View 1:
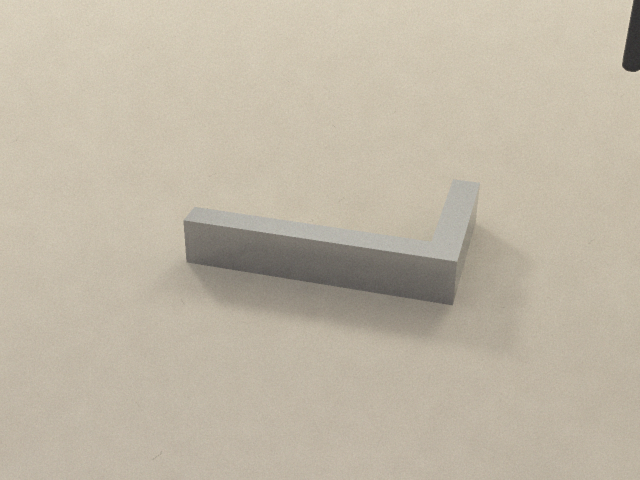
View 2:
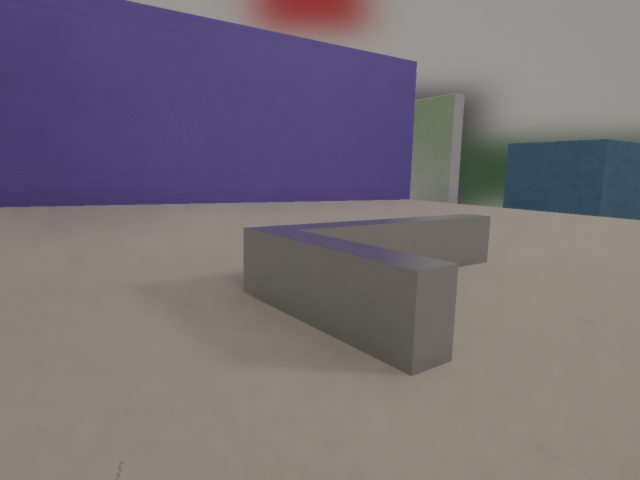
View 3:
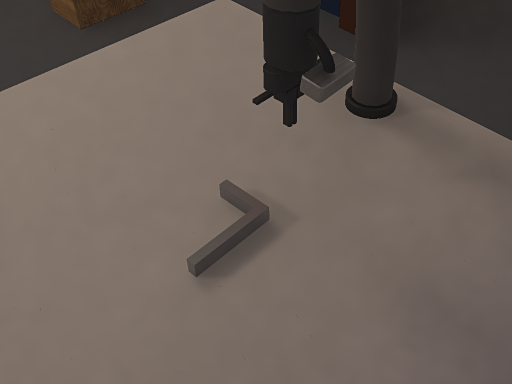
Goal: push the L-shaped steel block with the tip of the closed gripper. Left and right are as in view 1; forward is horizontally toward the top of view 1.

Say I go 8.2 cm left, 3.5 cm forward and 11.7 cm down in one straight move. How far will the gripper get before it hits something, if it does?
About 12.3 cm
